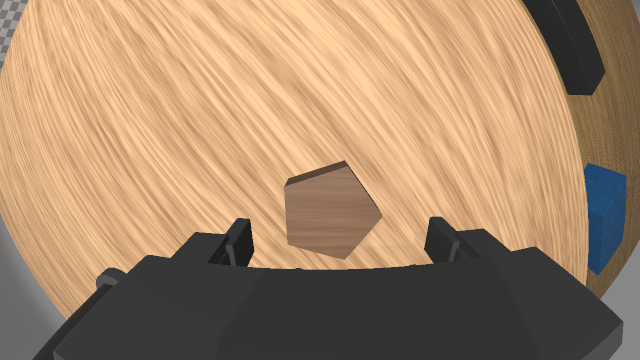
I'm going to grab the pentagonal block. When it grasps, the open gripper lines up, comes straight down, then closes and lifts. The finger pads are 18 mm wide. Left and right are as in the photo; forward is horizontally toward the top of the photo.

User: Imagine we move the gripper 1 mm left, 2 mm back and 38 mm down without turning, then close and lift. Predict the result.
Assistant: It's held firmly, and lifts cleanly.
